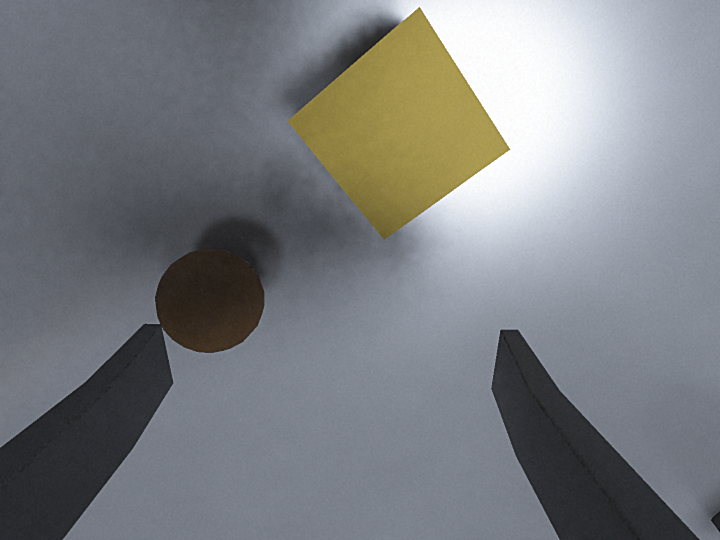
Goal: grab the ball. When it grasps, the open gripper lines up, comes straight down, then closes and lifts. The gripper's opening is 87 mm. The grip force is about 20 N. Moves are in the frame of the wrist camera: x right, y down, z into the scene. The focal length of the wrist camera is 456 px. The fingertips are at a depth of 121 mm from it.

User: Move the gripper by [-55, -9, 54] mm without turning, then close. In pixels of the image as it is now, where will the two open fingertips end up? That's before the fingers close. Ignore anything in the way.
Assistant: [84, 306] and [309, 309]

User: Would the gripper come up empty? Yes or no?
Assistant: No
